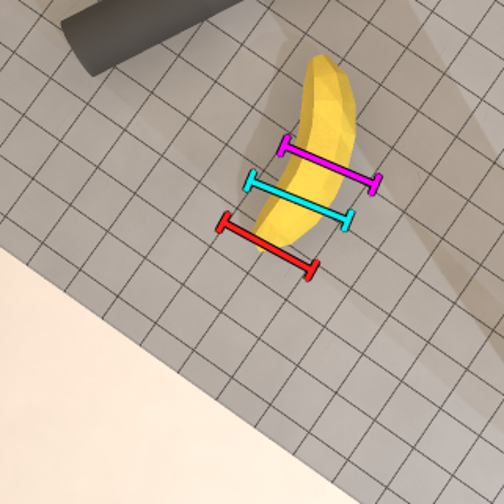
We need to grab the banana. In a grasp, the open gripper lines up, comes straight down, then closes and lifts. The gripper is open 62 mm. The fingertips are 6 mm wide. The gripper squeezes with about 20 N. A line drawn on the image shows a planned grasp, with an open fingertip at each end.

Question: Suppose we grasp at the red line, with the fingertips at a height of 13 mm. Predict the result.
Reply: It slips out of the fingers as they lift.
